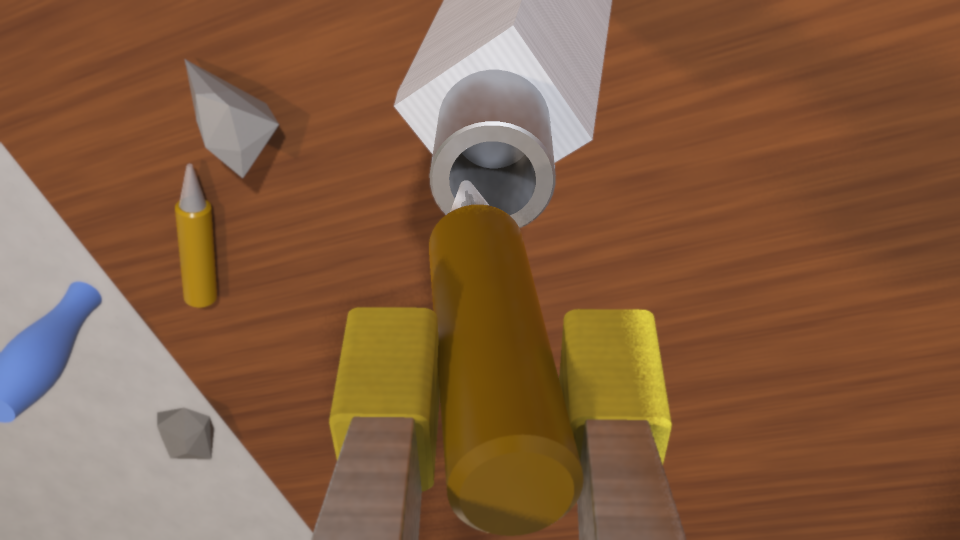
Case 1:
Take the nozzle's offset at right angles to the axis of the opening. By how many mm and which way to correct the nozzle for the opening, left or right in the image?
3.7 mm right
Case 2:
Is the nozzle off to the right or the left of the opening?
It's off to the left.
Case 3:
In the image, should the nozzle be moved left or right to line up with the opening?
Right
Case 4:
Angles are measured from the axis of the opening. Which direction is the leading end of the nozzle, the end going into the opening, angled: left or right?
left
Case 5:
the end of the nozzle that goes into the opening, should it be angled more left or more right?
right
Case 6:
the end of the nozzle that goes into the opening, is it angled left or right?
left
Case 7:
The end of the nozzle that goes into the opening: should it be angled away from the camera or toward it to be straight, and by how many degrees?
Toward the camera, 2°
